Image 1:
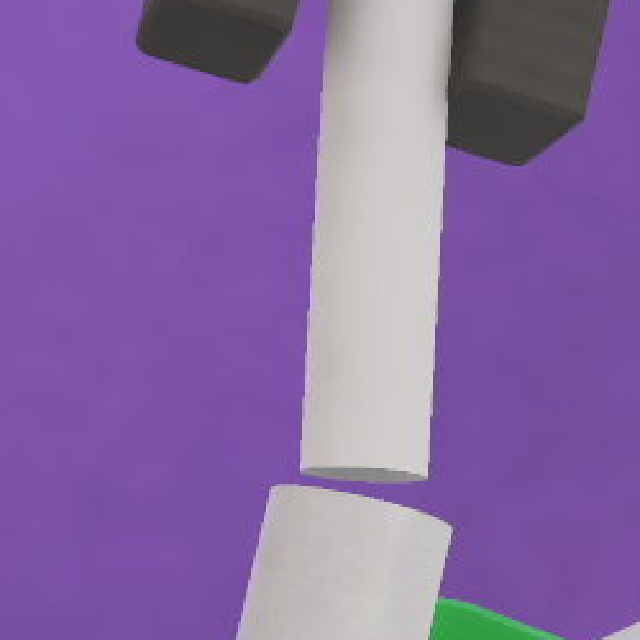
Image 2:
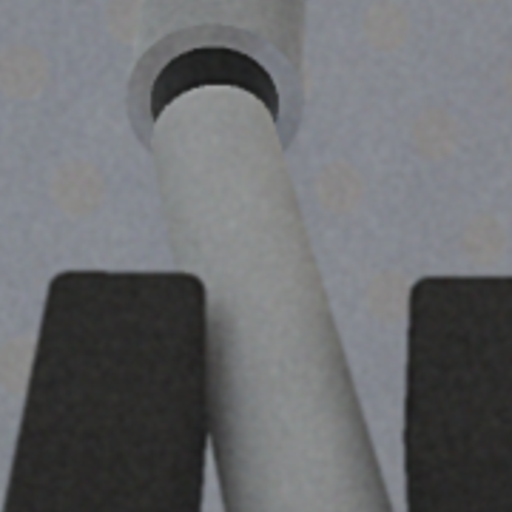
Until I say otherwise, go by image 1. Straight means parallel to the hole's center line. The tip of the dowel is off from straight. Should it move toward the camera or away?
toward

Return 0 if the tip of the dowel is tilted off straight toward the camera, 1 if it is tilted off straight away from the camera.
1

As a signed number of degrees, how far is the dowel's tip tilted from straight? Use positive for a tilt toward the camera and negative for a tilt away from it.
-2.6°

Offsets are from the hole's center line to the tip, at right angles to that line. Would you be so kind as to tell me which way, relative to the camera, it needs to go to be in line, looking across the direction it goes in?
Toward the camera

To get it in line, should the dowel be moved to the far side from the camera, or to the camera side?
To the camera side, 1 mm.

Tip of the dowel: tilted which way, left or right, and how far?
9.5° to the right
